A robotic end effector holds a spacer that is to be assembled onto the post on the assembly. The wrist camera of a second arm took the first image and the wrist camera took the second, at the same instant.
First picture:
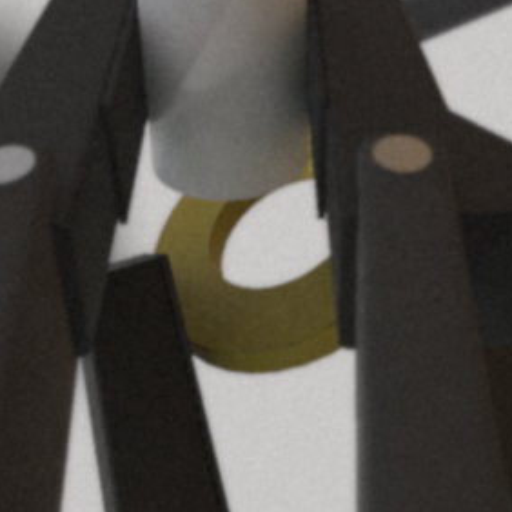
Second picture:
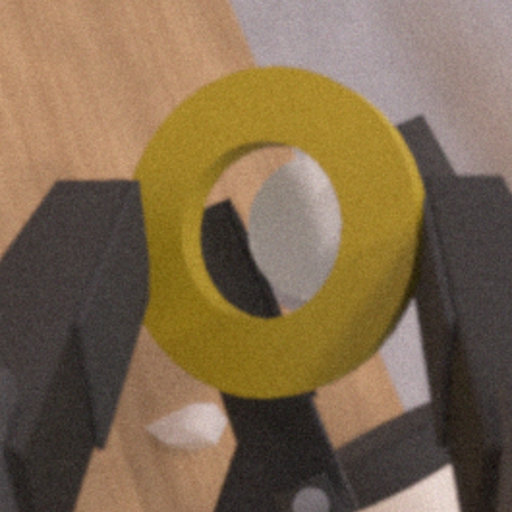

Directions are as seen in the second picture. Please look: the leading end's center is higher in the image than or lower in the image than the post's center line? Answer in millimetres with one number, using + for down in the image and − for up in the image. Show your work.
Leading end at (274, 232), post at (322, 228)
Gap along the axis ≈ 10.0 mm
Pushed straight on, it lands at (276, 238)
Its miss has a component of 10.8 px down in the image
Scale that way ≈ 7.68 px/mm
Offset = 10.8 / 7.68 = 1.4 mm
So: +1.4
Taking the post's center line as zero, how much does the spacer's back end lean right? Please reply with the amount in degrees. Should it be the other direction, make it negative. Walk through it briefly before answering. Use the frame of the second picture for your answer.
Leading end at (274, 232)
10 mm back along its center line: (232, 225)
If it were straight, that would be at (271, 225)
The difference has a component of 39.5 px left
At about 9.23 px/mm, that's 39.5 / 9.23 = 4.3 mm
Its back end leans asin(4.3 / 10) = 25° that way, so its leading end points right
So: -25
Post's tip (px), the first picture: (230, 156)
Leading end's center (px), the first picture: (280, 219)
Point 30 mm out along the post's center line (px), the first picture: (240, 350)
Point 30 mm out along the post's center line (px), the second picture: (328, 202)
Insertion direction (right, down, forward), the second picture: [-0.01, 0.06, 1.00]
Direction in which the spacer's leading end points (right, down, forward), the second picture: [0.42, 0.06, 0.90]
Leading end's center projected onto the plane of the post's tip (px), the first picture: (278, 151)
